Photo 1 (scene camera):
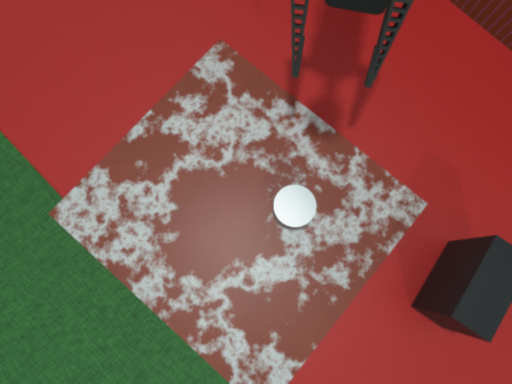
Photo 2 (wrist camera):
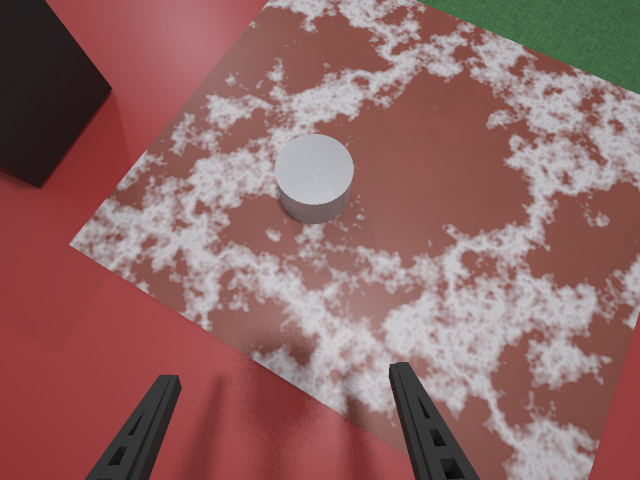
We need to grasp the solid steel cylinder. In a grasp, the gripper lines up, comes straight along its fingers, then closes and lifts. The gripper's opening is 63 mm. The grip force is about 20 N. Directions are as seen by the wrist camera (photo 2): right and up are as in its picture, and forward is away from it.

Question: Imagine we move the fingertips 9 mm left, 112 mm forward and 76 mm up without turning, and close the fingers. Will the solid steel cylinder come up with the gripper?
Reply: No.

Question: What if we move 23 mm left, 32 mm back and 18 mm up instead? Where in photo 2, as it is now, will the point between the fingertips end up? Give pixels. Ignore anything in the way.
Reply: [164, 343]

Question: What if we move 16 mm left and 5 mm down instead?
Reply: [233, 391]

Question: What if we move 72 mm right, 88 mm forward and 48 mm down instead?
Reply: [433, 404]

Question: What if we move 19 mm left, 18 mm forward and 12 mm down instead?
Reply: [237, 390]

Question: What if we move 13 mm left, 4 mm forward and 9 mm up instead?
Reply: [245, 343]

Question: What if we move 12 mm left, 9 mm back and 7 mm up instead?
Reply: [239, 361]

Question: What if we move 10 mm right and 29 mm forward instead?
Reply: [319, 347]
